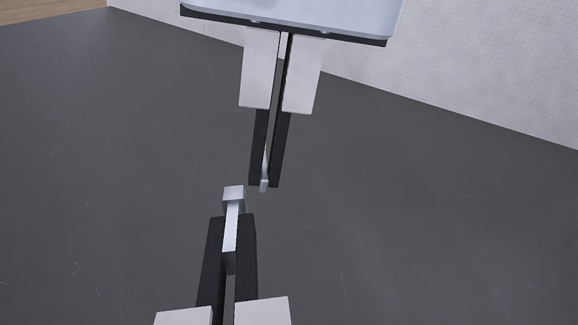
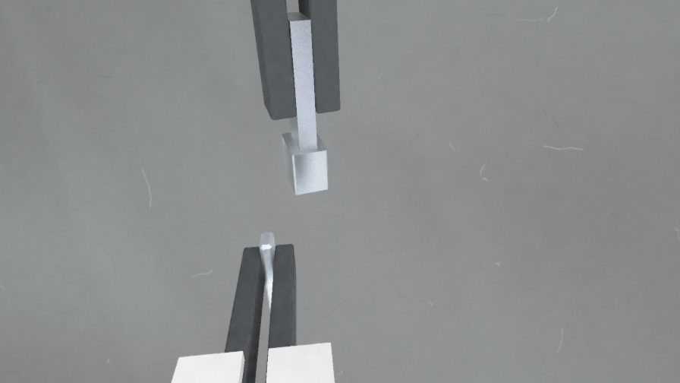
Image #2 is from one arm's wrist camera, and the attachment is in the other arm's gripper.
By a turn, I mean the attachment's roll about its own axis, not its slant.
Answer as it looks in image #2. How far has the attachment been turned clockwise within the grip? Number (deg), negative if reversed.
0
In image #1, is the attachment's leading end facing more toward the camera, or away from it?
Away
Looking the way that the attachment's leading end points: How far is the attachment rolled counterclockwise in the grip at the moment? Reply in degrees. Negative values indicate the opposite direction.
0
